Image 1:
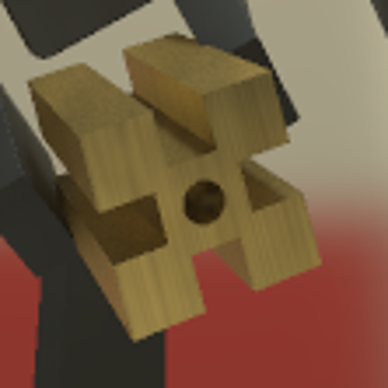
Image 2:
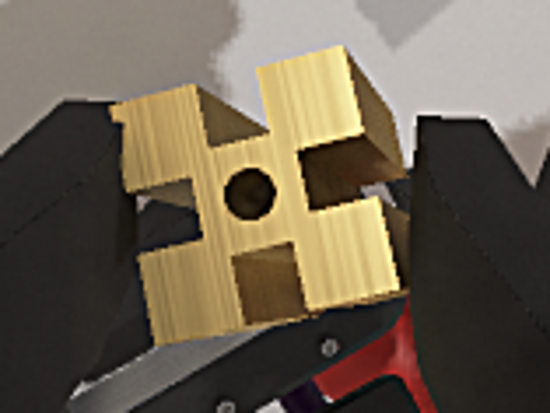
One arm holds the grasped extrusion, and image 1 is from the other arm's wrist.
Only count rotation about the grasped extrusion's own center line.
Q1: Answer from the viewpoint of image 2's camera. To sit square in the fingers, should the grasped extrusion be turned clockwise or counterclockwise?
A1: clockwise
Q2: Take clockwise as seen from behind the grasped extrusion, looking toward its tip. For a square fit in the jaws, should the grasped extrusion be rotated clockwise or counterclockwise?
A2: clockwise
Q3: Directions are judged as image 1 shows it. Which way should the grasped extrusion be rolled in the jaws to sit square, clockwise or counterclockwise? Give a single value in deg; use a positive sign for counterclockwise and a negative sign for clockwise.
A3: 15
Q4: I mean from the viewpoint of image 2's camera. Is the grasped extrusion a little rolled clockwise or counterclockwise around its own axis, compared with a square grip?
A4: counterclockwise
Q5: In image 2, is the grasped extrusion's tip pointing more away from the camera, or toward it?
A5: away
